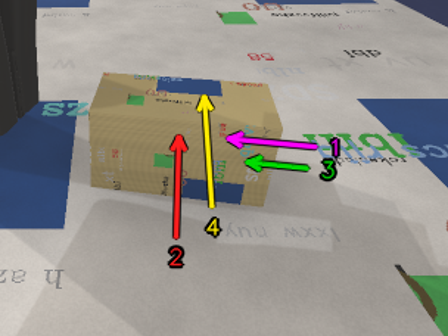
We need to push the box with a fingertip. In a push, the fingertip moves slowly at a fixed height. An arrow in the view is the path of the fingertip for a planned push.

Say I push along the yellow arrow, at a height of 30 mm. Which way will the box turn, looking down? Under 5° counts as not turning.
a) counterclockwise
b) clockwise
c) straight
a
